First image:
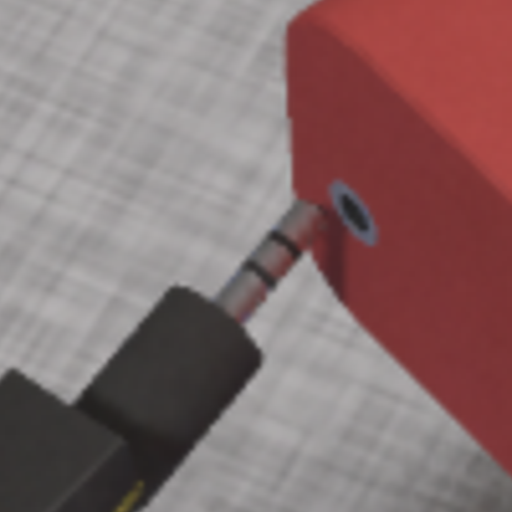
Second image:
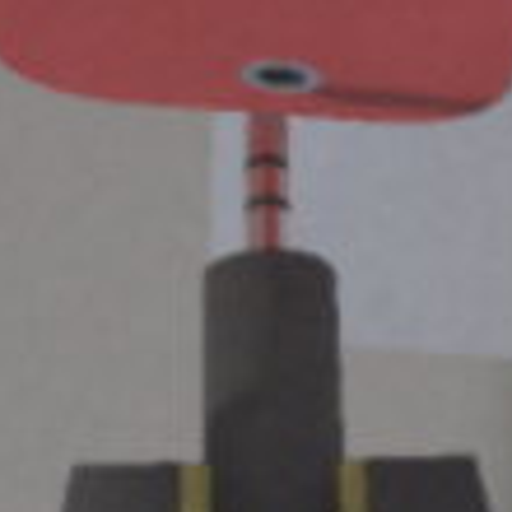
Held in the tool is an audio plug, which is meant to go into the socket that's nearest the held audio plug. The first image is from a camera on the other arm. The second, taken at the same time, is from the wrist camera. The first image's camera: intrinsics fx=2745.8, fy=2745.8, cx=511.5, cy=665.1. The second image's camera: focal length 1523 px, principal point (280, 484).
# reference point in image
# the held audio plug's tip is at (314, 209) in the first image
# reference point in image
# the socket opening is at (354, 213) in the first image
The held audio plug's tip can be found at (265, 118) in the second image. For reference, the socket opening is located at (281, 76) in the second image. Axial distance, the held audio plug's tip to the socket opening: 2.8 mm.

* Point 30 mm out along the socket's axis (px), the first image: (76, 402)
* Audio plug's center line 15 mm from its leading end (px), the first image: (208, 336)
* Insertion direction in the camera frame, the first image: [0.75, -0.58, 0.31]
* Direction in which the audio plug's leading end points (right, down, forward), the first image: [0.58, -0.76, 0.28]
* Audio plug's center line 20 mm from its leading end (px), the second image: (271, 353)
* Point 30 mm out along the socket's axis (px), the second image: (248, 461)
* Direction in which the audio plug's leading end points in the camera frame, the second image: [-0.02, -0.94, 0.33]
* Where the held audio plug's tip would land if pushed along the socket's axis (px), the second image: (268, 84)
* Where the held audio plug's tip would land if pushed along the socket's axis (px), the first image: (339, 192)
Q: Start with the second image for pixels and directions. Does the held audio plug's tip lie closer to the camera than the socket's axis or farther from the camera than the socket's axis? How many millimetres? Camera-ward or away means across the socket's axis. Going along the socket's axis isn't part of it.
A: 2.0 mm farther
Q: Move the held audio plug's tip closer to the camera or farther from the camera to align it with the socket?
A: Closer
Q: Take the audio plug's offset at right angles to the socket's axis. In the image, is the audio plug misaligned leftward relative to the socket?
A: Yes
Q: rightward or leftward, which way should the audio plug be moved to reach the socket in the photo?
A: rightward
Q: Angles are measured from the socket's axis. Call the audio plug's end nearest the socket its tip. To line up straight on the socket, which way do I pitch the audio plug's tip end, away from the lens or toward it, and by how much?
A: Toward the lens, 14°
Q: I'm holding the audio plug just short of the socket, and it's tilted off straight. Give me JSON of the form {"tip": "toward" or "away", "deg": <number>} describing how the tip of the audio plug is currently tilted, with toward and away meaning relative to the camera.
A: {"tip": "away", "deg": 14}
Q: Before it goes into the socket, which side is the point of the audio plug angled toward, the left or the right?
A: It's angled toward the left.
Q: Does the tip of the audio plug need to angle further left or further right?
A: Further right
